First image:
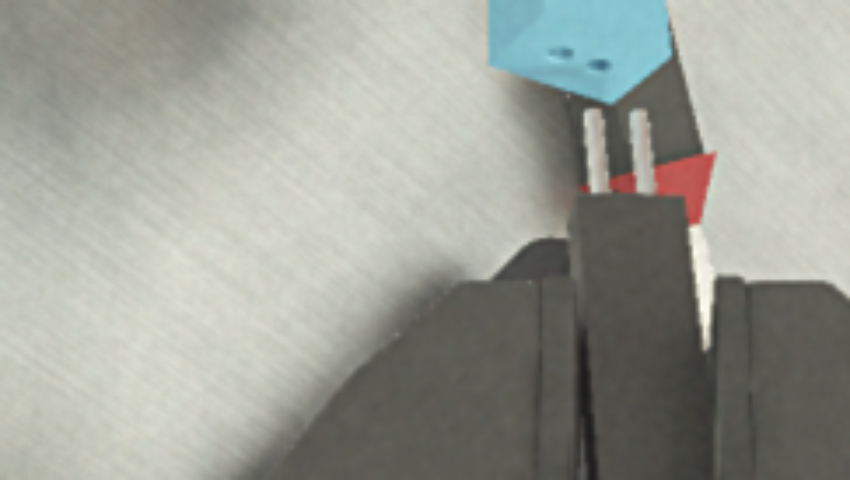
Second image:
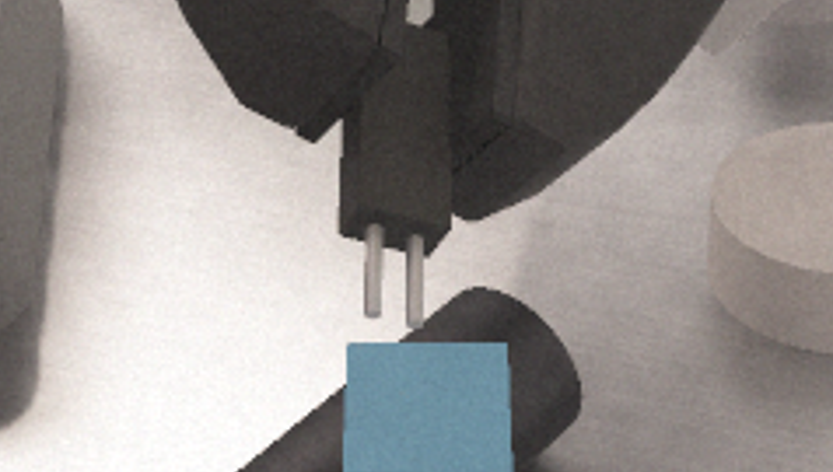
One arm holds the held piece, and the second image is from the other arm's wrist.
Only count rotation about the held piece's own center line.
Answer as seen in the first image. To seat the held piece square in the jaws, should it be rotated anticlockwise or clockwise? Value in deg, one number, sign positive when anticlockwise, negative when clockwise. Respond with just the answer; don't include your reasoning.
11
